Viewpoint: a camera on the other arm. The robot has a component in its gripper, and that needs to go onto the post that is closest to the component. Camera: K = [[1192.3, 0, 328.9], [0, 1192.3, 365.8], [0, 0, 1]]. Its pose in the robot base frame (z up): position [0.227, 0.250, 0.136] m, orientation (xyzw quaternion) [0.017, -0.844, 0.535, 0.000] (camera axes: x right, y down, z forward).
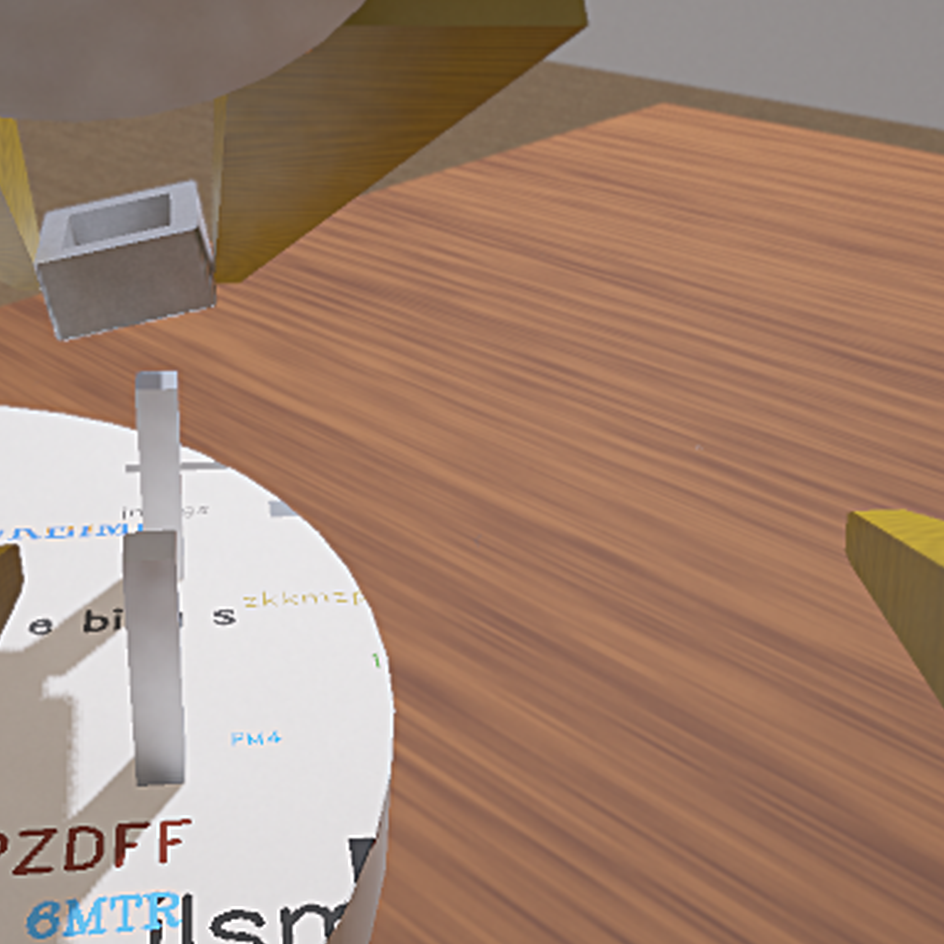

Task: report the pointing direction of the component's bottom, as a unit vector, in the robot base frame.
[-0.20, -0.03, -0.98]

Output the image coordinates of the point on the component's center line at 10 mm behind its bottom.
(121, 233)

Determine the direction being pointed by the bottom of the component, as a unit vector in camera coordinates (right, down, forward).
[0.18, 0.88, 0.44]

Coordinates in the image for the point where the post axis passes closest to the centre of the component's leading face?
(152, 298)

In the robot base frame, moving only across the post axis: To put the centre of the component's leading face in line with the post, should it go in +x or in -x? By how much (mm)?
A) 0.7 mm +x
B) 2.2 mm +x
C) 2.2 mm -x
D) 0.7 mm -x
C

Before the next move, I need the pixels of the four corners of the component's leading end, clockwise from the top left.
(67, 283), (211, 251), (218, 307), (56, 343)

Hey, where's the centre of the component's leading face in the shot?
(139, 294)

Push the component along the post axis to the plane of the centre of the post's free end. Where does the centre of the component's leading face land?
(143, 376)

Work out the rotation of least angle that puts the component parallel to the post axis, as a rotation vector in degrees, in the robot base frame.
[2, -12, 0]

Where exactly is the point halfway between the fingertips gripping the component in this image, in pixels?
(130, 276)

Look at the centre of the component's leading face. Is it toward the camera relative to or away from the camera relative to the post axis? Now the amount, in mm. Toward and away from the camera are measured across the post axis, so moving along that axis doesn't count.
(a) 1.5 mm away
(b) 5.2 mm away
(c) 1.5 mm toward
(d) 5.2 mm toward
a

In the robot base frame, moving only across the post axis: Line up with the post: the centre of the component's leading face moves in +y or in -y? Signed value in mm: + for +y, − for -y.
+1.2

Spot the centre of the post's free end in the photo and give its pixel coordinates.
(156, 380)
